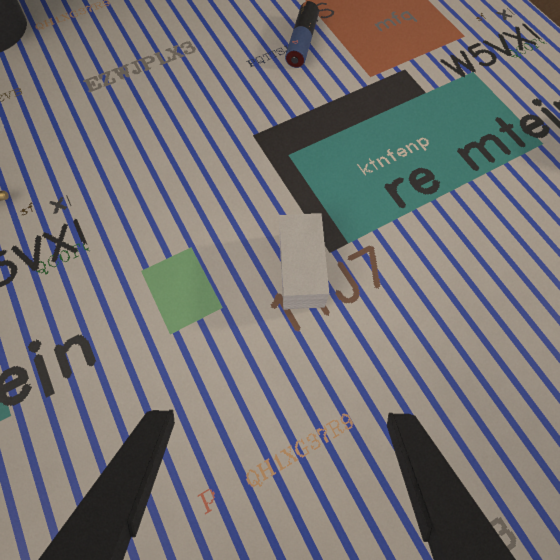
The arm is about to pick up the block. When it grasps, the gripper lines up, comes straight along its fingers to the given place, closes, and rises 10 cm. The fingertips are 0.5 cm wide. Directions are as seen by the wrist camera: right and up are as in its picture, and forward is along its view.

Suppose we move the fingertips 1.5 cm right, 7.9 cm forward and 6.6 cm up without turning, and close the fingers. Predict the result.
The fingers miss it, and close on air.

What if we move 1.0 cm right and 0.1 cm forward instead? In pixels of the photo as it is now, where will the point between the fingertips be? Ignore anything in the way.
(311, 416)

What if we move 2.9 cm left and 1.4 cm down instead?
(184, 464)
